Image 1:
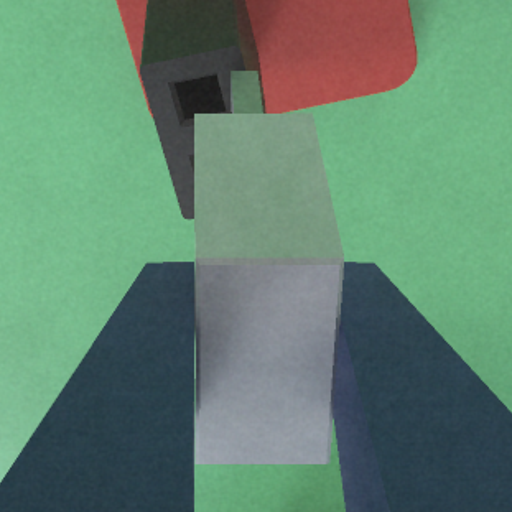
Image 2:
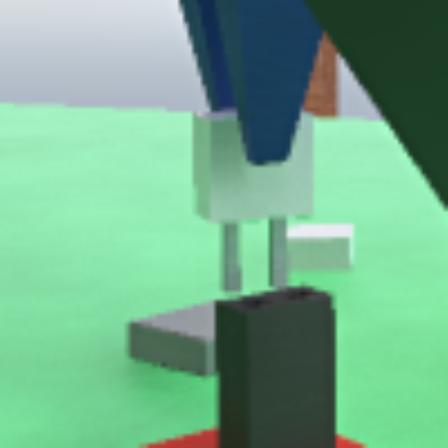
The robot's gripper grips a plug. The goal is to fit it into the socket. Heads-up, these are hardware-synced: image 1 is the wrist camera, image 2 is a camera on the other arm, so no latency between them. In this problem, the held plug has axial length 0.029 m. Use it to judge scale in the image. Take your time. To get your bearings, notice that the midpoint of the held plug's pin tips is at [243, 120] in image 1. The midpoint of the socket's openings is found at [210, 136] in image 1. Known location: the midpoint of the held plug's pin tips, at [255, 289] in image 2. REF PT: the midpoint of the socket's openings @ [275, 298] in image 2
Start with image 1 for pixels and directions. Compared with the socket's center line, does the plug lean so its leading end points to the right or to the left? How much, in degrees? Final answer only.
0 degrees
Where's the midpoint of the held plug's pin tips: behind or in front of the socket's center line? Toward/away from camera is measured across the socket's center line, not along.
In front
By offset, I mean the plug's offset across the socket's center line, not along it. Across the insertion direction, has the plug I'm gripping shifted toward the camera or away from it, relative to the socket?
It has shifted toward the camera.
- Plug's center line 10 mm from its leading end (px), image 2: [254, 229]
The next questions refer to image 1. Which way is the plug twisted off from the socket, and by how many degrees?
Clockwise, 13°
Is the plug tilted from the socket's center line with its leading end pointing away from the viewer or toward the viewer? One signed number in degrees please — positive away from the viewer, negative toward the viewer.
0
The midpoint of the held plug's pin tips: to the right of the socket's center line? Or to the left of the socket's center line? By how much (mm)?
3.1 mm right
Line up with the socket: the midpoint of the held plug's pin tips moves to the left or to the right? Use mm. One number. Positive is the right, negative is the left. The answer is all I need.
-3.1
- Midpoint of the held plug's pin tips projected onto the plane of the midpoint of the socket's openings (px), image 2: [255, 295]
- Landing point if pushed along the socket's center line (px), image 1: [242, 114]
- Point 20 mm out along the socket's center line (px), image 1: [214, 285]
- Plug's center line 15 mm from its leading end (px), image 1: [252, 226]
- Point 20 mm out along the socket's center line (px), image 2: [273, 176]
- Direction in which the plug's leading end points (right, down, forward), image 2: [-0.01, 0.99, 0.14]
